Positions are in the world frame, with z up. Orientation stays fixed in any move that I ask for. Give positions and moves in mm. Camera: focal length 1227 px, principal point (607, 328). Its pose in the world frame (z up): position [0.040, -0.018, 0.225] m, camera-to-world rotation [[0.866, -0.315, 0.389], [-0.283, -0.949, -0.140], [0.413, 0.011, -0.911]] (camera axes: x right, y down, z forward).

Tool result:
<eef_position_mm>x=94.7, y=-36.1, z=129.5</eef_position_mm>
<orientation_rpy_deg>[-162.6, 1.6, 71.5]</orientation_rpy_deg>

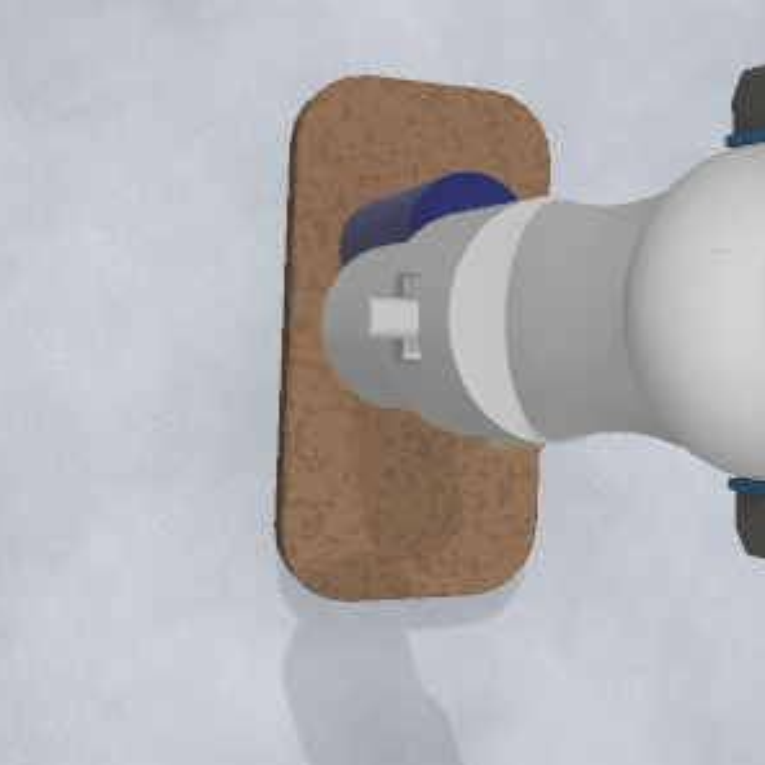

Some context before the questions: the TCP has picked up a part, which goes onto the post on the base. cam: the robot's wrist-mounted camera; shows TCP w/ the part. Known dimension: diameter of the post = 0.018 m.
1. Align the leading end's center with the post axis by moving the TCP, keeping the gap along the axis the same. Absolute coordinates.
x=110.0, y=-27.2, z=129.5
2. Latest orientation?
[-162.6, 1.6, 71.5]
